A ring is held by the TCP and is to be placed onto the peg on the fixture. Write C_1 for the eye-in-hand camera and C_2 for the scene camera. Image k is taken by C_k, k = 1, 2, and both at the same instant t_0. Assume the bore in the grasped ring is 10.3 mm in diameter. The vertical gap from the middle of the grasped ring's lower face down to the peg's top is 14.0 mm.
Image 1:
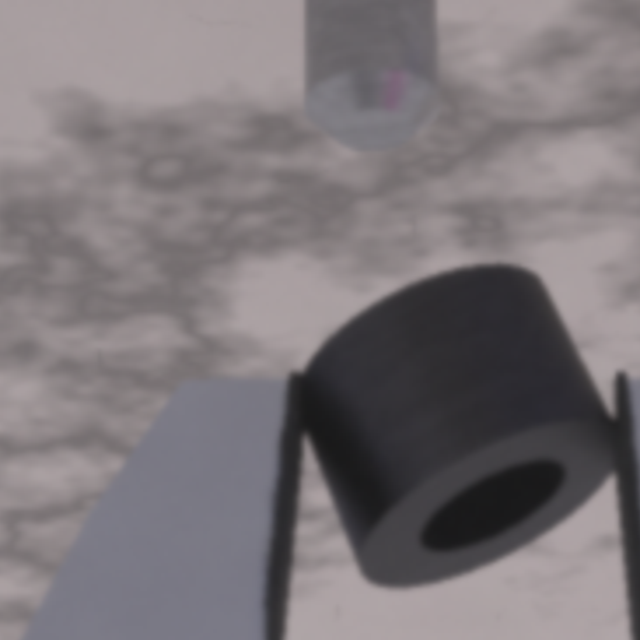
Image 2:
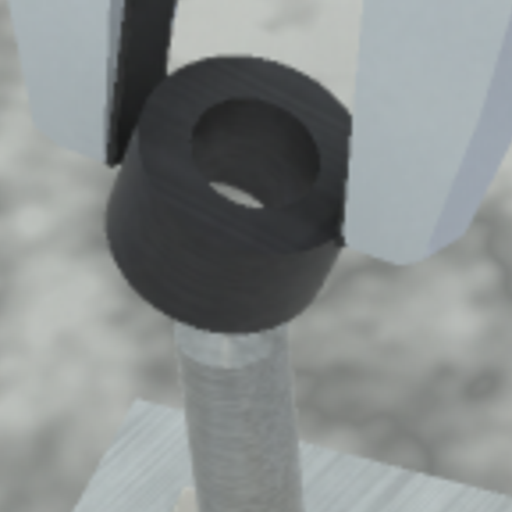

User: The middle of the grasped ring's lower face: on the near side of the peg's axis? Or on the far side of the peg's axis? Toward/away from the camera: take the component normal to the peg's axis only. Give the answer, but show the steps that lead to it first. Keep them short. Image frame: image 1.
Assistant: Image 1: leading end at (421, 345), peg at (373, 130)
Image 2: leading end at (218, 236), peg at (228, 308)
Let g be the gap along the axis, d the offset away from image 1's camera, and s the offset to the right in image 1
s ≈ 2.9 mm
In image 1 it looks 14.2 mm out along the axis: 0.86 g + 0.51 d - 0.01 s = 14.2
In image 2 it looks 5.8 mm out along the axis: 0.68 g - 0.59 d - 0.44 s = 5.8
Solving: g = 14.1 mm, d = 4.2 mm
Answer: Far side

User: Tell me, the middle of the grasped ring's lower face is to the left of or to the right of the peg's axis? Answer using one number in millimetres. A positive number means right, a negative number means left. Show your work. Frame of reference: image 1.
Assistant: Leading end at (421, 345), peg at (373, 130)
Gap along the axis ≈ 14.0 mm
Pushed straight on, it lands at (414, 159)
Its miss has a component of 40.1 px right
Scale that way ≈ 13.98 px/mm
Offset = 40.1 / 13.98 = 2.9 mm
Answer: +2.9

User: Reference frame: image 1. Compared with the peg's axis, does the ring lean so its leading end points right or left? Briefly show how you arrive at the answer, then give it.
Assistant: Leading end at (421, 345)
10 mm back along its center line: (482, 480)
If it were straight, that would be at (426, 495)
The difference has a component of 55.7 px right
At about 15.55 px/mm, that's 55.7 / 15.55 = 3.6 mm
Its tail end leans asin(3.6 / 10) = 21° that way, so its leading end points left
Answer: Left
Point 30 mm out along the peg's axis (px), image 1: (382, 570)
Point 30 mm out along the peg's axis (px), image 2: (199, 46)
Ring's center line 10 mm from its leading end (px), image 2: (249, 165)
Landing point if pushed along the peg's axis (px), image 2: (231, 352)

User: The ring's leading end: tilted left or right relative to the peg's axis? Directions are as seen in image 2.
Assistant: Left

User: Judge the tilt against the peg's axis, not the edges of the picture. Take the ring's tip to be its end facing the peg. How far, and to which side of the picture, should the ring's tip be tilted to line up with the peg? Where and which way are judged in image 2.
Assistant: 18° to the right
